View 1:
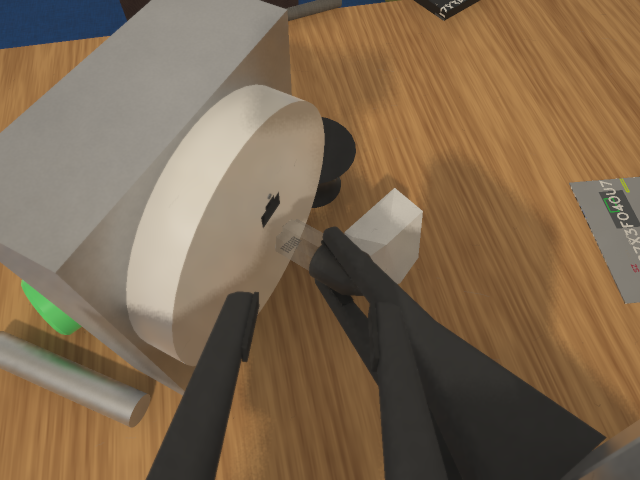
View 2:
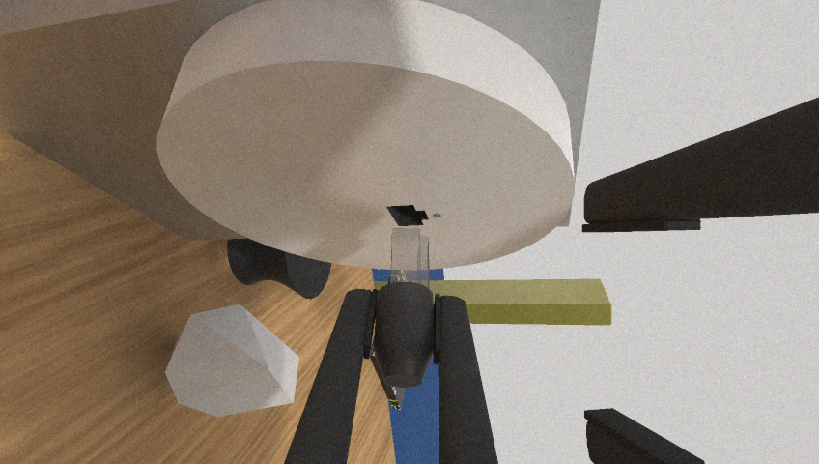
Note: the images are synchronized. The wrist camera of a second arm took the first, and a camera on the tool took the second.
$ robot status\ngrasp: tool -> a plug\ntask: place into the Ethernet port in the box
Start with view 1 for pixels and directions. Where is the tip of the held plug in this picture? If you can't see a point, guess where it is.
(286, 234)
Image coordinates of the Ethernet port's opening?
(270, 210)
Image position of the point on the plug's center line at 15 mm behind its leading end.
(322, 255)
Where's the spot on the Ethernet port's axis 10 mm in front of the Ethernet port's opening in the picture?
(295, 221)
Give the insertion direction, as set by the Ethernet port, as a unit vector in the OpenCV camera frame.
[-0.89, -0.40, 0.22]
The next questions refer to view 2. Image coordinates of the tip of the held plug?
(405, 240)
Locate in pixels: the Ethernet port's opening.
(405, 216)
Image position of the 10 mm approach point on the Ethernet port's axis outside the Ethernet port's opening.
(402, 250)
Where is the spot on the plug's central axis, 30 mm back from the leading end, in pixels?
(403, 362)
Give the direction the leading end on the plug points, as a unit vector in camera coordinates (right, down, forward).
[0.01, -0.84, 0.55]
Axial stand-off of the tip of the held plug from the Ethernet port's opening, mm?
11 mm
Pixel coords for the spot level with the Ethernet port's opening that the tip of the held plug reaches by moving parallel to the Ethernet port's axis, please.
(408, 202)
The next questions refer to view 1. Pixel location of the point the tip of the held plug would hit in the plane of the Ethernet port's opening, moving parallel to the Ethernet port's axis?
(259, 222)
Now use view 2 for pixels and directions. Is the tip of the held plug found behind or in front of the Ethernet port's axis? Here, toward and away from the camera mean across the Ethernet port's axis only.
in front
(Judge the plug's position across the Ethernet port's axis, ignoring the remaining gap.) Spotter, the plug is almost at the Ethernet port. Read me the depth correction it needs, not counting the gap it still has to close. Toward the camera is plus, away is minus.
-8 mm
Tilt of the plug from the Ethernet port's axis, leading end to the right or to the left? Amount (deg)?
left, 3°
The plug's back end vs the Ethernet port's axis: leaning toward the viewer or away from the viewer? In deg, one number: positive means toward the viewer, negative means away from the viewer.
9
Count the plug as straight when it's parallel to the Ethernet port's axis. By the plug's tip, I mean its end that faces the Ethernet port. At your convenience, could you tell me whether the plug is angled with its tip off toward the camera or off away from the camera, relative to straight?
Away
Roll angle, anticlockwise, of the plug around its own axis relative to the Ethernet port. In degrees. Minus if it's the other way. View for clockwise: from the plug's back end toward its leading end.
-16
